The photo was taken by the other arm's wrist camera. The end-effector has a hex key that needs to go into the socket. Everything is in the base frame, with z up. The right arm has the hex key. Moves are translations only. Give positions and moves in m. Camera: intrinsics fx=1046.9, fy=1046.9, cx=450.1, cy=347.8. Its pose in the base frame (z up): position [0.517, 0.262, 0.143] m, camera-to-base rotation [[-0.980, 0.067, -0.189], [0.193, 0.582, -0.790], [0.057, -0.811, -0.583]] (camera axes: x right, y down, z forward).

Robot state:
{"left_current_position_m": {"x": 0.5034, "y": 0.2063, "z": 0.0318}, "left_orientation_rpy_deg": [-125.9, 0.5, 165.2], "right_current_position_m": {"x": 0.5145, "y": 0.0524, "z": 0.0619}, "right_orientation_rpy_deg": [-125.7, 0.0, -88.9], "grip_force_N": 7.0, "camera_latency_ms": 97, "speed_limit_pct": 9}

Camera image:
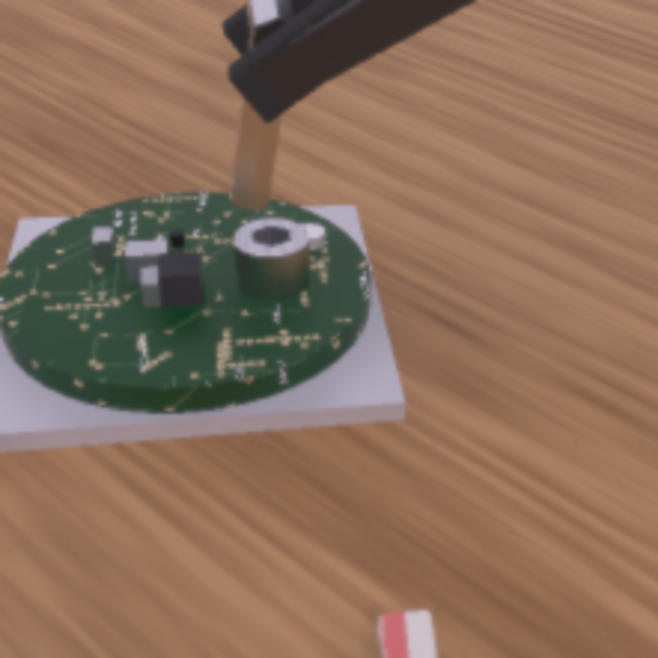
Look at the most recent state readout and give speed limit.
9%
